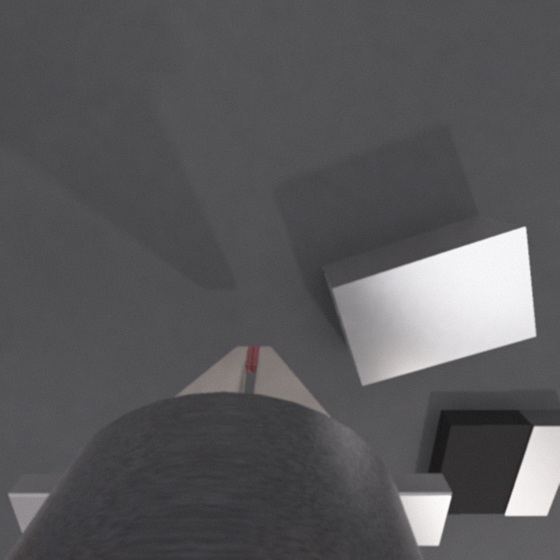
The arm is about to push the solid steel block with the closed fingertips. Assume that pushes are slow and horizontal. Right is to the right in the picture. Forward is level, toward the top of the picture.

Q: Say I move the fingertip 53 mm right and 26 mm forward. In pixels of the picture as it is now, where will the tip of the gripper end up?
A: (373, 297)

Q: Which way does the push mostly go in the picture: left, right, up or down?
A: right

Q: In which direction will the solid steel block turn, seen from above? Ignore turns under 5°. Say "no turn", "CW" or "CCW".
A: CW

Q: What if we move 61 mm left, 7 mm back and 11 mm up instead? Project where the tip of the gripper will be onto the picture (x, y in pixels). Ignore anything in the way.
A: (115, 376)
